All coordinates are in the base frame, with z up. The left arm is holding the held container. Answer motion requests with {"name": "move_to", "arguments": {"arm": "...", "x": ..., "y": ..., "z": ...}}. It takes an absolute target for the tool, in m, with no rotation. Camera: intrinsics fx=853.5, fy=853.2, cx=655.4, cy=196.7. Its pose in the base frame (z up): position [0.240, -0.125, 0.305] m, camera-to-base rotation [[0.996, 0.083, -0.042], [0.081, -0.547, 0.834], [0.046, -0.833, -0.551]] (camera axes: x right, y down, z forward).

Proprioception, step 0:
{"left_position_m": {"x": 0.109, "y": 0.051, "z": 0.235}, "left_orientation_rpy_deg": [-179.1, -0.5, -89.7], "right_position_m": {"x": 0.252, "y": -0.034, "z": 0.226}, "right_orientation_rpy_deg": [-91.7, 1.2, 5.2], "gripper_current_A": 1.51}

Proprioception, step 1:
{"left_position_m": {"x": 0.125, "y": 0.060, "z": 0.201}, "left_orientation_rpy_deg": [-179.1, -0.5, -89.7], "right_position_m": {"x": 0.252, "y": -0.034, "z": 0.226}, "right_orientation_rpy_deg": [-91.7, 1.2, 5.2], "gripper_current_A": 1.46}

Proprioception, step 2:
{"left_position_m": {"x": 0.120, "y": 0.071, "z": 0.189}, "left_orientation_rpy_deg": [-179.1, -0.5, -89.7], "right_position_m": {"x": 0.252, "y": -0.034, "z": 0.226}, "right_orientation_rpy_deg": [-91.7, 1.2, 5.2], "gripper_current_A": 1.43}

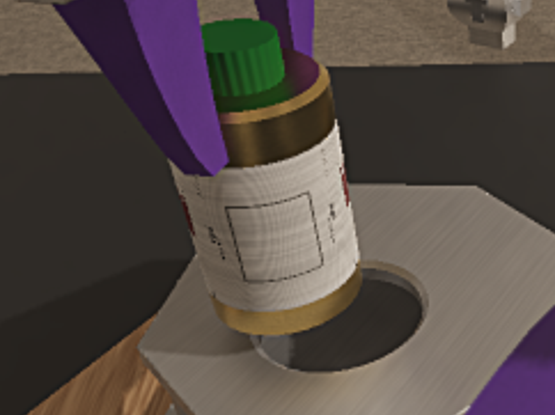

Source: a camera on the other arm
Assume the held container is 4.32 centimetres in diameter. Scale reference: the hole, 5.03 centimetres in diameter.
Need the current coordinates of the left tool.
{"x": 0.120, "y": 0.071, "z": 0.189}
